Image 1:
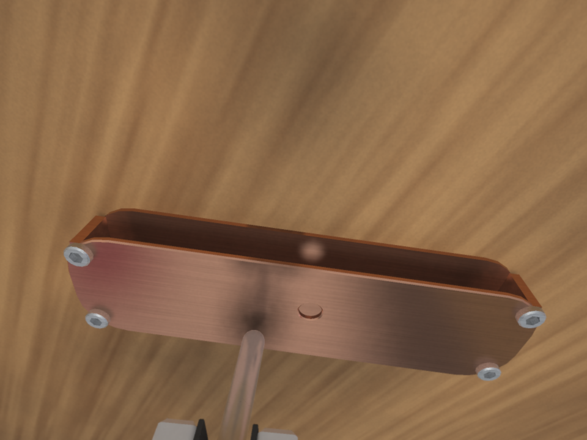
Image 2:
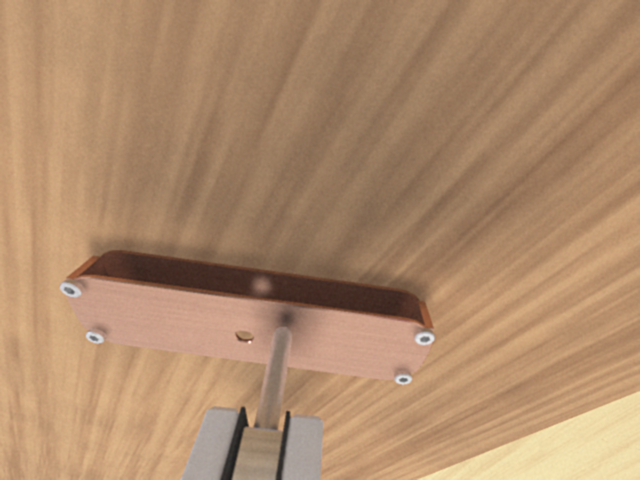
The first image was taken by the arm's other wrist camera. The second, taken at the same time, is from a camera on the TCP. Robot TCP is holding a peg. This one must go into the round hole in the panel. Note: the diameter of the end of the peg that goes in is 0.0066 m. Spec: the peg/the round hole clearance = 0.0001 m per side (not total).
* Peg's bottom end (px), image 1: (255, 332)
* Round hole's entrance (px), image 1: (310, 312)
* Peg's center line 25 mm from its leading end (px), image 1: (236, 417)
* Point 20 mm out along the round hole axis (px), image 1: (307, 376)
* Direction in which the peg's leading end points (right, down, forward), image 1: [0.08, -0.53, 0.85]
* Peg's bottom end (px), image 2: (284, 328)
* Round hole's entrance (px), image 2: (244, 336)
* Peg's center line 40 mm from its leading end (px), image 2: (258, 467)
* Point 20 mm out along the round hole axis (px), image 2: (226, 388)
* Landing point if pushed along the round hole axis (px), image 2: (284, 324)
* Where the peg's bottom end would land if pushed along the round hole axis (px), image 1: (256, 327)

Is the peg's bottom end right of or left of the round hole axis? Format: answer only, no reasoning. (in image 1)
Left

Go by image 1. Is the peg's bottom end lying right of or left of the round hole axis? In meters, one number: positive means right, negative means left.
-0.0154

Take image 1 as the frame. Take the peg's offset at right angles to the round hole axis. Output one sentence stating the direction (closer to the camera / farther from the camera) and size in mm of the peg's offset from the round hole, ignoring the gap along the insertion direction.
The peg is 9.8 mm farther from the camera.

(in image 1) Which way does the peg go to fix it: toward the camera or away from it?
Toward the camera, 9.8 mm.

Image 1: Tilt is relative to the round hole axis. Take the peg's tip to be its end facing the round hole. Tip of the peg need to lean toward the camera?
Yes

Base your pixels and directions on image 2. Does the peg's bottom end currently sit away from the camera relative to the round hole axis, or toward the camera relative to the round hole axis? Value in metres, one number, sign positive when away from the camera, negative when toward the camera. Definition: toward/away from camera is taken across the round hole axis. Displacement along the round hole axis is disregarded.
-0.0125

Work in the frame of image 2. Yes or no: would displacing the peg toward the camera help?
No
